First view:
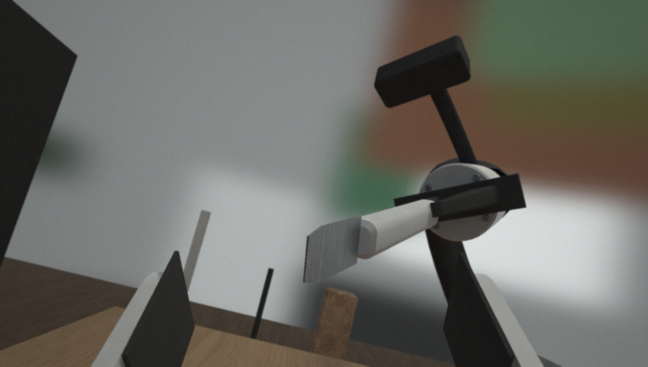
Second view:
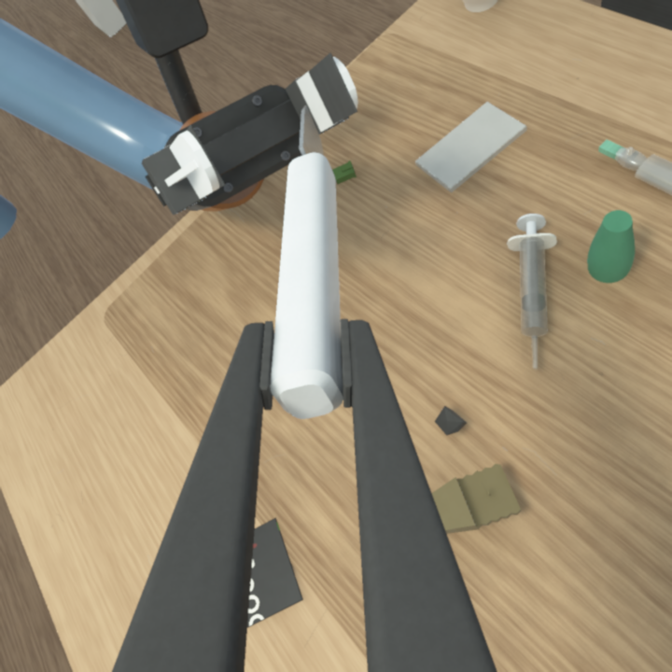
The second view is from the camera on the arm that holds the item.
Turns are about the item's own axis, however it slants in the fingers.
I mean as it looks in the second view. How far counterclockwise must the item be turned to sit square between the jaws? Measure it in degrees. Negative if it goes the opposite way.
-20
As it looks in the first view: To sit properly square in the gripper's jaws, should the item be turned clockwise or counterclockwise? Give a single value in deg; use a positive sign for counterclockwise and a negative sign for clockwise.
20
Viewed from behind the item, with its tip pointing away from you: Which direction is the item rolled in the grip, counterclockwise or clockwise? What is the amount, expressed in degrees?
counterclockwise, 20 degrees
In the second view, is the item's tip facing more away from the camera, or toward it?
away
